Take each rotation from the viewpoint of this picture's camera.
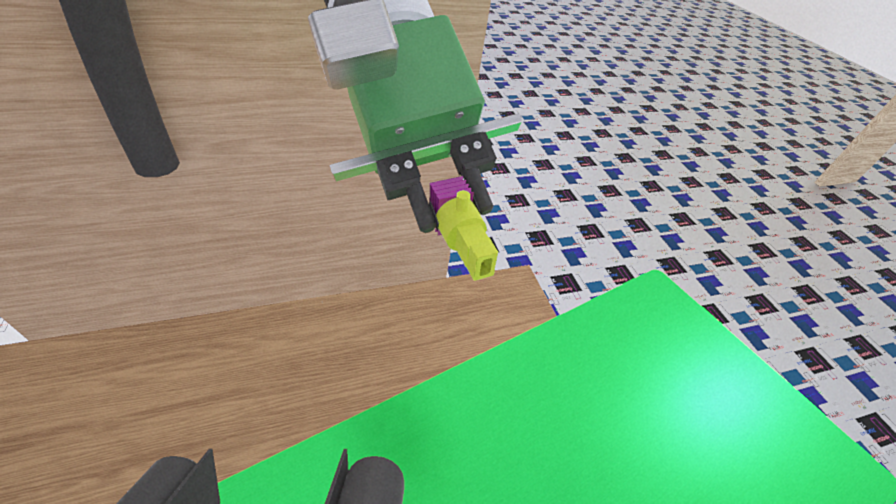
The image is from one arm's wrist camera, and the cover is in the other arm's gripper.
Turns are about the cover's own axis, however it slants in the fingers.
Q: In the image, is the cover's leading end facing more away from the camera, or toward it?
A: toward
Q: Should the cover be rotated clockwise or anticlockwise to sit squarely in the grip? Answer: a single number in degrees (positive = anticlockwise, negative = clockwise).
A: 7
